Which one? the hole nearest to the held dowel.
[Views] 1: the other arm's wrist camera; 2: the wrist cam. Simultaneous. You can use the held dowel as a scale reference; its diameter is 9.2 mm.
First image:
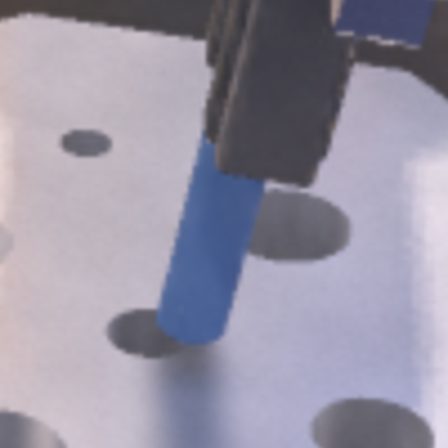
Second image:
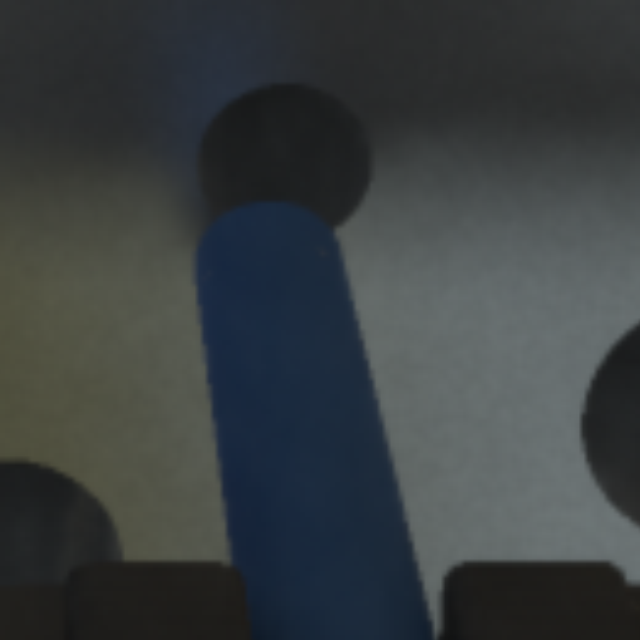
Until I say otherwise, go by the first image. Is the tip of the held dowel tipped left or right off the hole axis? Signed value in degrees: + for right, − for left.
-7
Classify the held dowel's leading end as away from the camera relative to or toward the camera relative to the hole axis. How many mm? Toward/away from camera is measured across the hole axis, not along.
1.1 mm toward
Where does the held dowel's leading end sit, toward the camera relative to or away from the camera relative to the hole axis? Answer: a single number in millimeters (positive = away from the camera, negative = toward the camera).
-1.1
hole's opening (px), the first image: (147,333)
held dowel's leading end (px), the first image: (189,328)
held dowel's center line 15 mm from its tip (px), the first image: (214,232)
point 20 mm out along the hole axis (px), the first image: (160,203)
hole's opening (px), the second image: (284,165)
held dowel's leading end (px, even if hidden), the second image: (266,256)
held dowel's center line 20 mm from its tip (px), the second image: (303,456)
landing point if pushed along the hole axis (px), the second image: (263,242)
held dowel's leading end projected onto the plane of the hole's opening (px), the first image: (187,341)
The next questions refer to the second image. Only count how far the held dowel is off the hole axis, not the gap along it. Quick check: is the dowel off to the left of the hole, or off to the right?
It's off to the left.
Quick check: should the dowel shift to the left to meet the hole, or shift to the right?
It should shift to the right.
